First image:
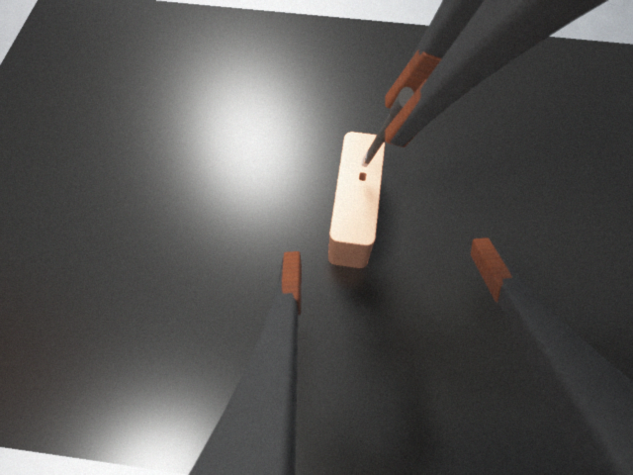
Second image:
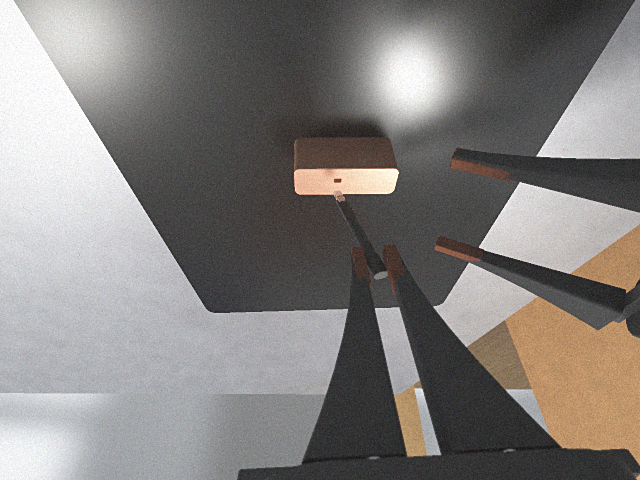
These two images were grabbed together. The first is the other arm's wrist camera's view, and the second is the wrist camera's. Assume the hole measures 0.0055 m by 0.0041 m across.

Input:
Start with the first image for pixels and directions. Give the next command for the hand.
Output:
Swing the held object's back end 8° left and 14° to the far side, pivoting on its tip. Move the held object 1.2 mm to the near side. Then guide it straight in.

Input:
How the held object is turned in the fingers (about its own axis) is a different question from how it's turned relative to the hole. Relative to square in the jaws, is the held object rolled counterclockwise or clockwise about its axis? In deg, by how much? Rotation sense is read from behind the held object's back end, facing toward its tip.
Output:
Hard to tell from this view: probably between 11° clockwise and 19° counterclockwise. I'd look again from closer, or from another side.
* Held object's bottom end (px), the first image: (364, 162)
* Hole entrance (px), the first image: (362, 176)
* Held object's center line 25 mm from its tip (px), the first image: (375, 146)
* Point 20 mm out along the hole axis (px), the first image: (366, 156)
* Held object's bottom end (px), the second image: (337, 192)
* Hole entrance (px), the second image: (337, 180)
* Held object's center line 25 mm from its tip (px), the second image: (349, 215)
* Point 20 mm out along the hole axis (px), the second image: (339, 201)
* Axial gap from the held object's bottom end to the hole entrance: 12.0 mm
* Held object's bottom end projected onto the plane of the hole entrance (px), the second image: (336, 180)
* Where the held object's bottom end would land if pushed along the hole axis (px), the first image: (362, 174)

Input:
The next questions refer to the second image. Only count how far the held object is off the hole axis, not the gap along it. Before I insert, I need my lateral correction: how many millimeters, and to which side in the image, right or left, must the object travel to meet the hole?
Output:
1.2 mm, right

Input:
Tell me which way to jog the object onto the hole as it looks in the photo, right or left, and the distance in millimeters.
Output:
Right, 1.2 millimeters
